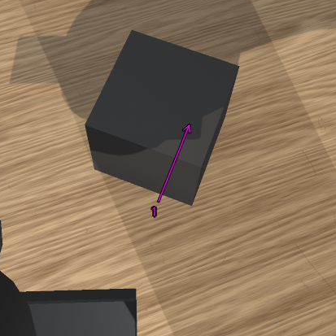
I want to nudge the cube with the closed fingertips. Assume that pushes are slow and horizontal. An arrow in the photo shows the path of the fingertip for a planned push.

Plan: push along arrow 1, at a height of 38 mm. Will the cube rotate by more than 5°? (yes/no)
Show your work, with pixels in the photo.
The push goes from (158, 201) to (189, 125).
In the photo, it goes mostly up.
The center of mass is at (162, 120). Projected to the push's height, it's at (163, 115).
The push's line passes right of the center of mass.
Pushing up, right of the center of mass, turns it counterclockwise.
Answer: yes
